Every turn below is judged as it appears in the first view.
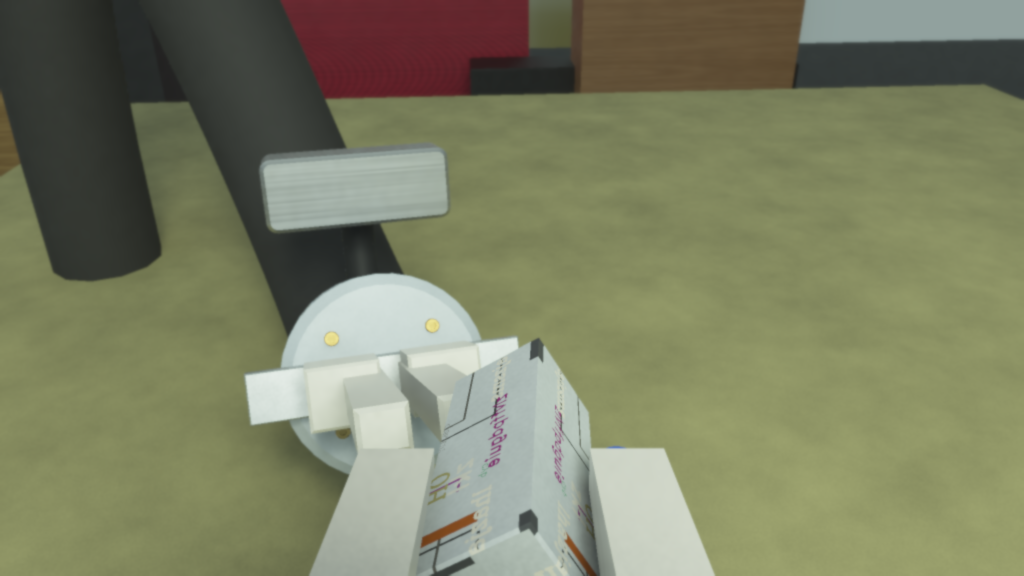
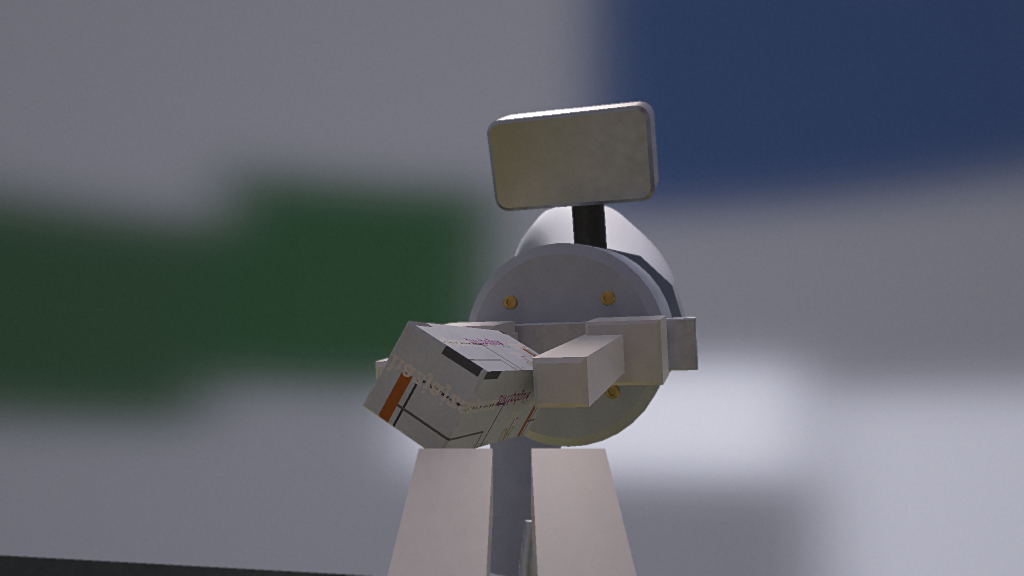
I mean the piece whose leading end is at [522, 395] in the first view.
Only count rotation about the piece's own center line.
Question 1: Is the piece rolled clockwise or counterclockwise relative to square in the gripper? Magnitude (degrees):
Counterclockwise, 32°
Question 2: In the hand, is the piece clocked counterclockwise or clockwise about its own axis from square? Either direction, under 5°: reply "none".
Counterclockwise
